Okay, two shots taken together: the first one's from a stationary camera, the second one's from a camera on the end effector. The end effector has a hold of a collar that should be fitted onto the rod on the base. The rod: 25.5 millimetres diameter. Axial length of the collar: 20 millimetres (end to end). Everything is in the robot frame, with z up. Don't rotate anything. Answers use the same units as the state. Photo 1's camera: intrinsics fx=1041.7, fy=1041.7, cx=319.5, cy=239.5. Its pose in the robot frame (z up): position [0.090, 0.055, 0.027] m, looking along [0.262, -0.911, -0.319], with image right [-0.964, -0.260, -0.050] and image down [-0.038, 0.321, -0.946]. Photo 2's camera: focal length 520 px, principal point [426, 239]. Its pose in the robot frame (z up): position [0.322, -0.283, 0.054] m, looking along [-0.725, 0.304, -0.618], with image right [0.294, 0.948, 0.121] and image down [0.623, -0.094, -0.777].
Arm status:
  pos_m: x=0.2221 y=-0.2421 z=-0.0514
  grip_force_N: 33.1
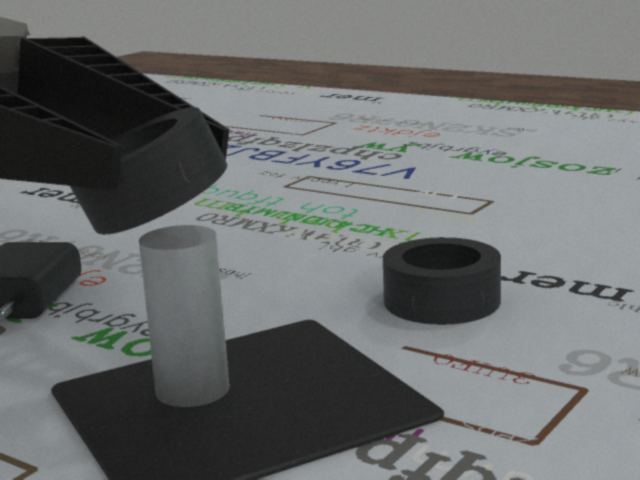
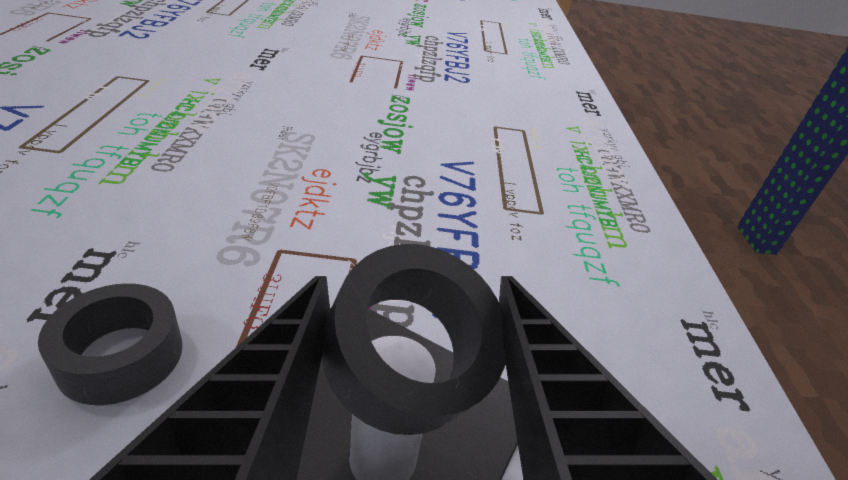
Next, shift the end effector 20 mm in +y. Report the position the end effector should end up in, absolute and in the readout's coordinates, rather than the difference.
x=0.2221 y=-0.2221 z=-0.0514
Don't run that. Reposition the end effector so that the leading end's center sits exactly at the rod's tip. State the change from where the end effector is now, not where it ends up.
x=-0.0043 y=0.0001 z=-0.0137
